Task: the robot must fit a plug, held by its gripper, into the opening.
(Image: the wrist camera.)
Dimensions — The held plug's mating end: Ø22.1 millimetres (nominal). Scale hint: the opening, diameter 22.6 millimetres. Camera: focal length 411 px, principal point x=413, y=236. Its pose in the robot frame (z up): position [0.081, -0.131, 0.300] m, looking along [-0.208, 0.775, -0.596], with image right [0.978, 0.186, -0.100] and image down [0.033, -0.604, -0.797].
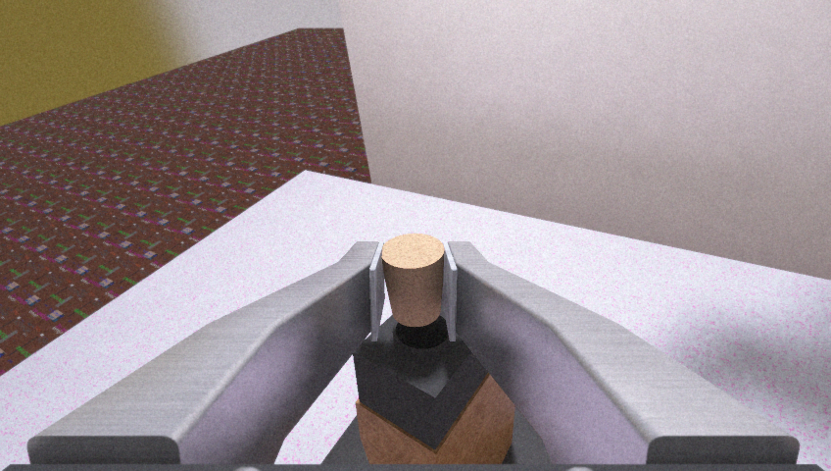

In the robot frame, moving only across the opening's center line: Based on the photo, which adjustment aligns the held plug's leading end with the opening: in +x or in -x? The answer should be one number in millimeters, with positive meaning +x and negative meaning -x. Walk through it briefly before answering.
Move right ≈ 2.4 mm, along [0.98, 0.19, -0.08]
Move away from the camera ≈ 0.3 mm, along [-0.20, 0.97, -0.11]
x: 2.4 × 0.98 + 0.3 × -0.2 = 2.3 mm
So: +2.3

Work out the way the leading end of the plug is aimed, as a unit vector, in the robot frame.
[-0.03, -0.10, -0.99]

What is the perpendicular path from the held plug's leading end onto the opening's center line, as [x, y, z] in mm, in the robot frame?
[2.3, 0.7, -0.2]

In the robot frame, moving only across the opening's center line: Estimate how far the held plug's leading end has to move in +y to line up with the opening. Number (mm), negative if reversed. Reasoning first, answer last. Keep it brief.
Move right ≈ 2.4 mm, along [0.98, 0.19, -0.08]
Move away from the camera ≈ 0.3 mm, along [-0.20, 0.97, -0.11]
y: 2.4 × 0.19 + 0.3 × 0.97 = 0.7 mm
So: +0.7
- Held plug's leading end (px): x=416, y=309
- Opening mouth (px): x=422, y=328
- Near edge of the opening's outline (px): x=423, y=349
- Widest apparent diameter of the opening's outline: 54 px
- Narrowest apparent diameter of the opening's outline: 38 px
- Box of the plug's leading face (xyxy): [391, 294, 440, 326]
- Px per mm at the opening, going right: 2.4
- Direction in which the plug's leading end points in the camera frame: [0.05, 0.85, 0.52]
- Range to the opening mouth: 17.6 cm
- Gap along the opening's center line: 10.8 mm
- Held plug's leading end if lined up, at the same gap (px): x=422, y=309
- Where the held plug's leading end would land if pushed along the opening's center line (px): x=416, y=329
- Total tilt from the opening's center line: 2°
